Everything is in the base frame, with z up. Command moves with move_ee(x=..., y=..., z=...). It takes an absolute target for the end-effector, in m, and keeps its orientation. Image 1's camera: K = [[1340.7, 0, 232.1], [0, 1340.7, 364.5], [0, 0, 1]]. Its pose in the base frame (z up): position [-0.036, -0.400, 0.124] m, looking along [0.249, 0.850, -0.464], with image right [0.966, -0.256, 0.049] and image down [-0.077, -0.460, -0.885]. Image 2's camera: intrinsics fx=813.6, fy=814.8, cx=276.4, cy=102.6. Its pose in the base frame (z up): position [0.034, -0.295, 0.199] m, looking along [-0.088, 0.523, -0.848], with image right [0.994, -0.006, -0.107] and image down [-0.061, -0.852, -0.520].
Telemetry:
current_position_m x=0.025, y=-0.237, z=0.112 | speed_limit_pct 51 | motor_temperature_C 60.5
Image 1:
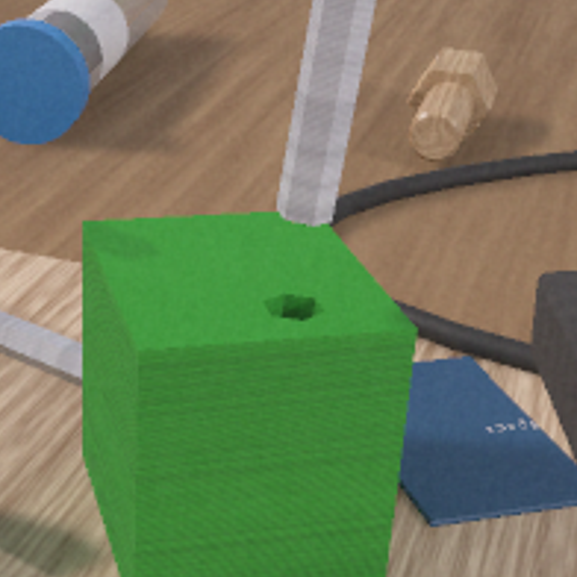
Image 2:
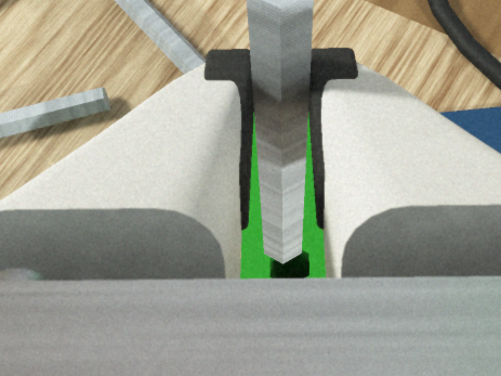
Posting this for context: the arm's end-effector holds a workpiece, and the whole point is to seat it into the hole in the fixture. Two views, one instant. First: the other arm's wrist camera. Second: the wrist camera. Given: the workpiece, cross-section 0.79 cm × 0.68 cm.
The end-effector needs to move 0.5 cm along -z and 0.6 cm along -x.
move_ee(x=0.019, y=-0.237, z=0.107)
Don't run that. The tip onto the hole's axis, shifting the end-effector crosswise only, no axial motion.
move_ee(x=0.025, y=-0.236, z=0.112)
